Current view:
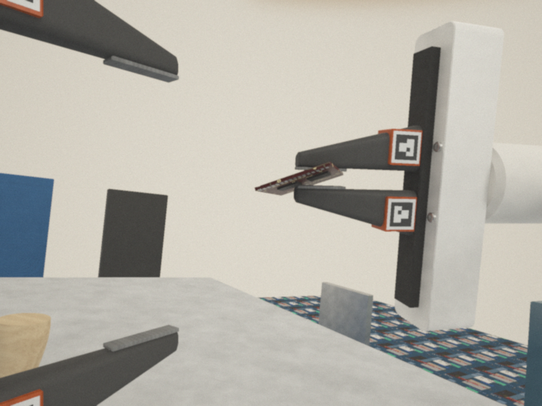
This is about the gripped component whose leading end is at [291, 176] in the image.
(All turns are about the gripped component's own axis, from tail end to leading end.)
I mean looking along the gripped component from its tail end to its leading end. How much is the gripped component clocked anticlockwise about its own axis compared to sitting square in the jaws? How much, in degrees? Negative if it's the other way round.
-22

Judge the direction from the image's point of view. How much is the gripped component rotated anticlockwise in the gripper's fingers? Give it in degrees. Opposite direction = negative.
22
